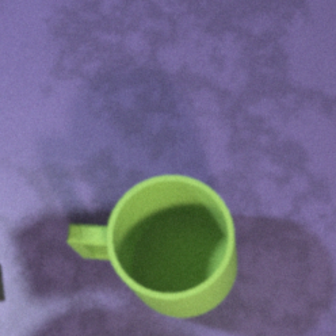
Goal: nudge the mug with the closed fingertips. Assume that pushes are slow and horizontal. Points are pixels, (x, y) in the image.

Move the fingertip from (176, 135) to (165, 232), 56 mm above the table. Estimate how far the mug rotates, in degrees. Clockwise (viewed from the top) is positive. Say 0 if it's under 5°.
0

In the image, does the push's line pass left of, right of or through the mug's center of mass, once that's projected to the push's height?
Through it

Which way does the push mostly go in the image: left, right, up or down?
down
